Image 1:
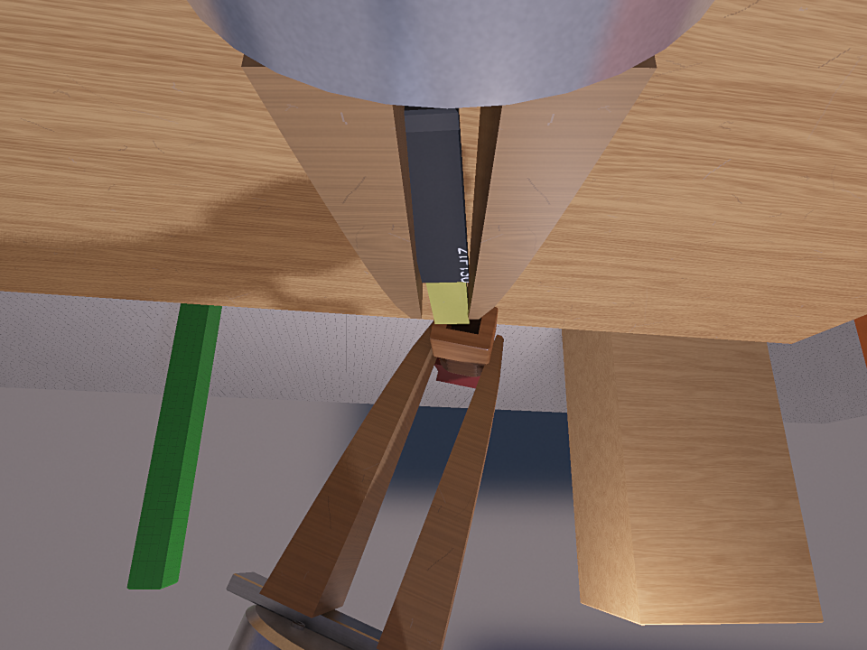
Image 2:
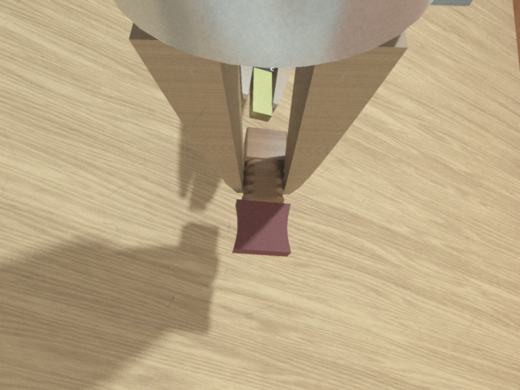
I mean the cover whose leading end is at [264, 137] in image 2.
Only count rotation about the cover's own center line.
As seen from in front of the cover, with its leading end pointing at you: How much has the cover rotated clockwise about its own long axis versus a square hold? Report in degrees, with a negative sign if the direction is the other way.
-8.2
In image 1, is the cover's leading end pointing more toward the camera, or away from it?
toward
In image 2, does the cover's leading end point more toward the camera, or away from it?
away
